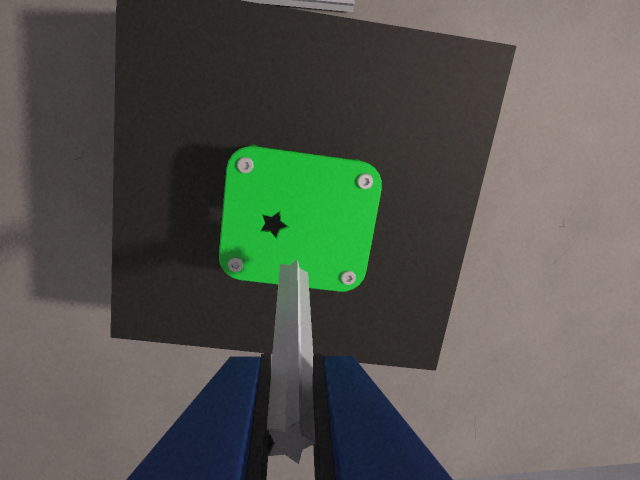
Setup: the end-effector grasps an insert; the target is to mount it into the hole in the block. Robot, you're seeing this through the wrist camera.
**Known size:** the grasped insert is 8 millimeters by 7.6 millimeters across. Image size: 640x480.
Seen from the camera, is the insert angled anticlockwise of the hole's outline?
Yes
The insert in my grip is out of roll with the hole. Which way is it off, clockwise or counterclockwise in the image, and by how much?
Counterclockwise, by 7°.
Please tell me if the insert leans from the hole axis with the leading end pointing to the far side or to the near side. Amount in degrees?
0 degrees
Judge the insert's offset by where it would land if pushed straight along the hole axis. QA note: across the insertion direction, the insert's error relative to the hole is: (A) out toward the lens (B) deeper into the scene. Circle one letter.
B
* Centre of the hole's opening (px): [272, 225]
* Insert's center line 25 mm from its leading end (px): [291, 314]
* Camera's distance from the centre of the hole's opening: 15.1 cm
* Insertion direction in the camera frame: [-0.05, -0.31, 0.95]
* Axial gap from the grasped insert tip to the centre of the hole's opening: 19.6 mm
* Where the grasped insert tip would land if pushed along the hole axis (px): [292, 248]
